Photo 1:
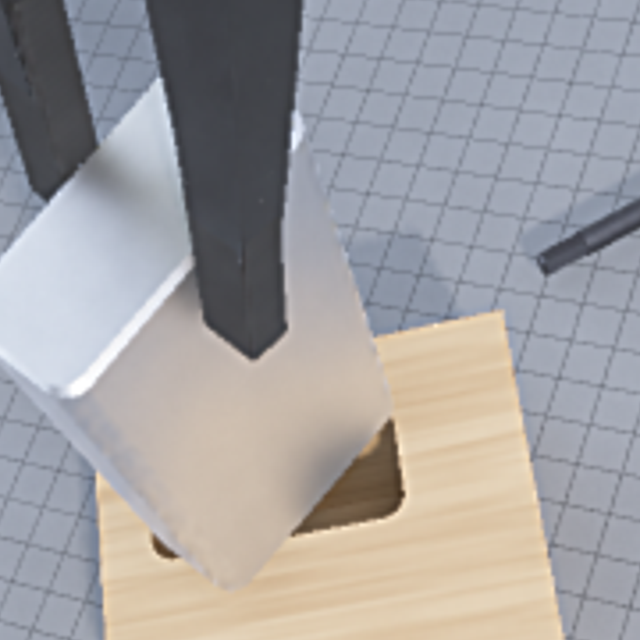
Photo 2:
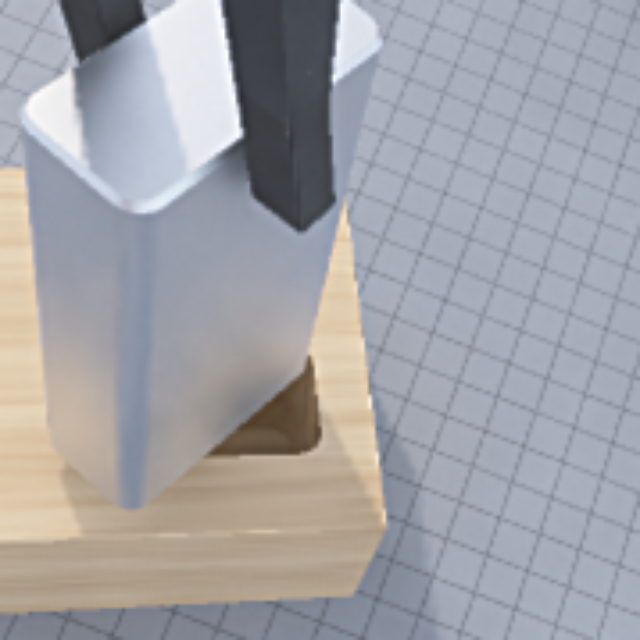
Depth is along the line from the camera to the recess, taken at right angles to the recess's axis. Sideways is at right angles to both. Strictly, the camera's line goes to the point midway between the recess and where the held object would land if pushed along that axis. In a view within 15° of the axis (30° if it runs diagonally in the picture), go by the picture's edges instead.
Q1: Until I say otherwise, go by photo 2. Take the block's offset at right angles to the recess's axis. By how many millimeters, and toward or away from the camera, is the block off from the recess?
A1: 1.6 mm toward the camera.

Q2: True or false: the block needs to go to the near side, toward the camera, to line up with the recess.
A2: False

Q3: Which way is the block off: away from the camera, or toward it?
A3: toward

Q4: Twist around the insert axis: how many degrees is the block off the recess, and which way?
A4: 41.7°, counterclockwise

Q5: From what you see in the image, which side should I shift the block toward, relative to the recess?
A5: The right

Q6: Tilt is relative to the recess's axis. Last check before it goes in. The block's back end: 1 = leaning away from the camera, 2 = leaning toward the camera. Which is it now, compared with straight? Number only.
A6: 1

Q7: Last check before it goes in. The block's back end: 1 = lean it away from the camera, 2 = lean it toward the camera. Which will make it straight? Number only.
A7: 2
